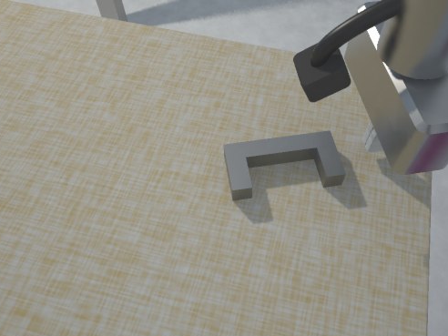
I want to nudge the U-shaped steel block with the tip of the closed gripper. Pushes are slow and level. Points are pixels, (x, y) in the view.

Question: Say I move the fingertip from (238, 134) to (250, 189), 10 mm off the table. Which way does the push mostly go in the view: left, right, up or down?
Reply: down

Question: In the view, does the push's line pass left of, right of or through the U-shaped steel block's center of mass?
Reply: Left of it

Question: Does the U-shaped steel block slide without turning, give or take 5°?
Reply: No
